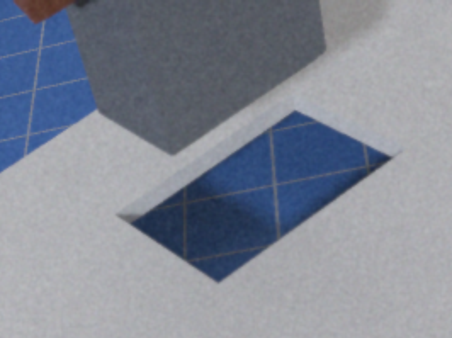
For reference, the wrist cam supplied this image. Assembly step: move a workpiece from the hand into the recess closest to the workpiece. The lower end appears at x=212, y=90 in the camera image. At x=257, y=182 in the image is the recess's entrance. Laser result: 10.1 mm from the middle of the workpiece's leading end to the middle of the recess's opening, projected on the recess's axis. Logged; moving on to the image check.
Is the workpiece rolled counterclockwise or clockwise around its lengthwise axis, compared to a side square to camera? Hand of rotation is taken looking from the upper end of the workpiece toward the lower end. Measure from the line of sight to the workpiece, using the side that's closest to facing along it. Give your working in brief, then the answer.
Across its lower end, its midline runs from x=143, y=136 to x=280, y=45
Square to the camera, that would run from x=126, y=114 to x=301, y=65
So it's rolled about 31° counterclockwise
=> Counterclockwise

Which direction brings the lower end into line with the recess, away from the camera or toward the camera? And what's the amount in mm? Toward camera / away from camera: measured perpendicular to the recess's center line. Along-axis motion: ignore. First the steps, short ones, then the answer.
Lower end at x=212, y=90, recess at x=257, y=182
Gap along the axis ≈ 10.1 mm
Pushed straight in, it lands at x=237, y=191
Its miss has a component of 4.2 px toward the camera
Scale that way ≈ 6.92 px/mm
Offset = 4.2 / 6.92 = 0.6 mm
=> Away, 0.6 mm

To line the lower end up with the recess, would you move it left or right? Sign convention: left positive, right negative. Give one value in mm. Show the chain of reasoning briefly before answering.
Lower end at x=212, y=90, recess at x=257, y=182
Gap along the axis ≈ 10.1 mm
Pushed straight in, it lands at x=237, y=191
Its miss has a component of 22.4 px left
Scale that way ≈ 11.65 px/mm
Offset = 22.4 / 11.65 = 1.9 mm
=> -1.9

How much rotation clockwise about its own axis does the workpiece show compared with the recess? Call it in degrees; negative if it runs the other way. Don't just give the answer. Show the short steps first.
Across its lower end, its midline runs from x=143, y=136 to x=280, y=45
Matched to the recess, that would run from x=143, y=136 to x=280, y=45
So it's rolled about 0°
=> 0

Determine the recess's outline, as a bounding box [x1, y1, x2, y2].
[114, 92, 407, 283]

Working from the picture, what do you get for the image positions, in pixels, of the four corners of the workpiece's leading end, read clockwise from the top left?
x=113, y=119, x=247, y=30, x=314, y=60, x=174, y=155

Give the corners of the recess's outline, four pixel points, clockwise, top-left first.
x=114, y=214, x=292, y=92, x=407, y=147, x=218, y=283

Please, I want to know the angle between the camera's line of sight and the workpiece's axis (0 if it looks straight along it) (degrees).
58 degrees

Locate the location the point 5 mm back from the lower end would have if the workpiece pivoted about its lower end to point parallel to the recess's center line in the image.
x=199, y=33

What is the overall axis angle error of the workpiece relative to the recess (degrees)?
1 degree
